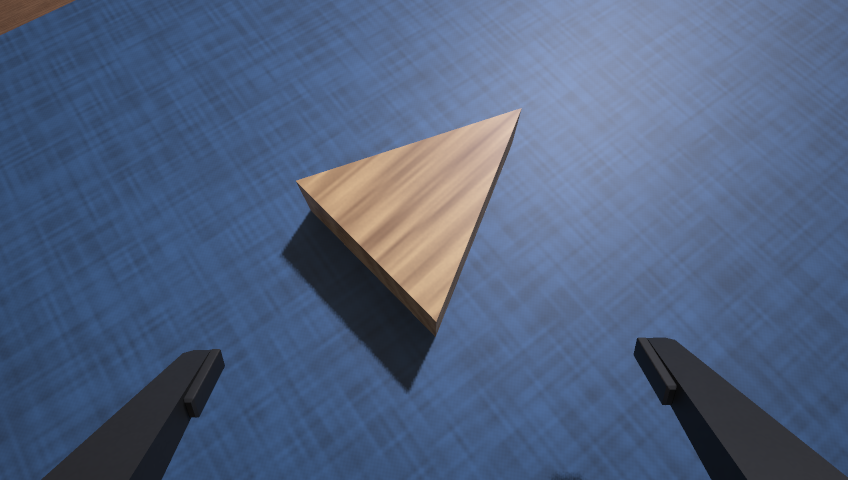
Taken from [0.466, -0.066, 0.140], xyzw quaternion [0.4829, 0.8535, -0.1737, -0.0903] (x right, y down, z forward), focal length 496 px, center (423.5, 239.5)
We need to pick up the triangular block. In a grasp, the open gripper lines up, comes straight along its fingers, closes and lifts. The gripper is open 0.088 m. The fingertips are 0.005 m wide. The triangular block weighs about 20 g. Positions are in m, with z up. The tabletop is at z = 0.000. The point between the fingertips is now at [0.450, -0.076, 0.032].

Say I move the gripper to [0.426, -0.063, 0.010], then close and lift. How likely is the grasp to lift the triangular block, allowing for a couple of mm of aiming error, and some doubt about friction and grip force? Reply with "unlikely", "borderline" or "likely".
unlikely

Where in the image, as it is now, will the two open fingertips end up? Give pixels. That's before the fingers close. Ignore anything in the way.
[351, 318] and [681, 309]

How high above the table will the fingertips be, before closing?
0.010 m

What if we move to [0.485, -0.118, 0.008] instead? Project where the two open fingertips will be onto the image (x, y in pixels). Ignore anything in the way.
[43, 408] and [389, 398]
